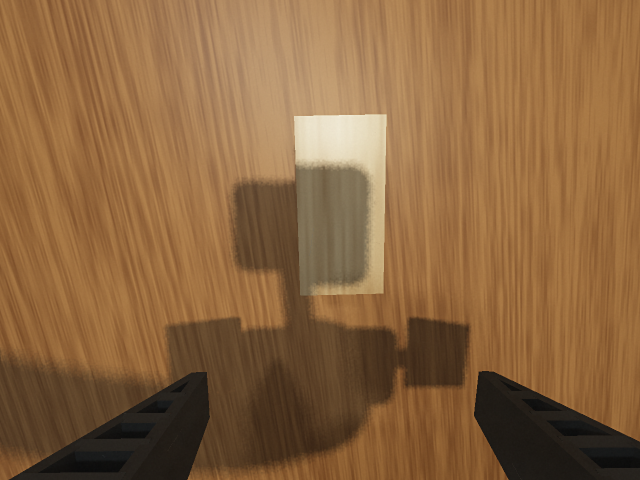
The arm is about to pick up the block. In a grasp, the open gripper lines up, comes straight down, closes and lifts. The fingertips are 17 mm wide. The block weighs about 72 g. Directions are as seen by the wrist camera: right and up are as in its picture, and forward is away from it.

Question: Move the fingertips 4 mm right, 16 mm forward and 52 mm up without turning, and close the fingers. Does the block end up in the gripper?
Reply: No

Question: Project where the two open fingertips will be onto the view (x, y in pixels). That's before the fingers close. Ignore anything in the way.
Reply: (231, 240) and (465, 241)
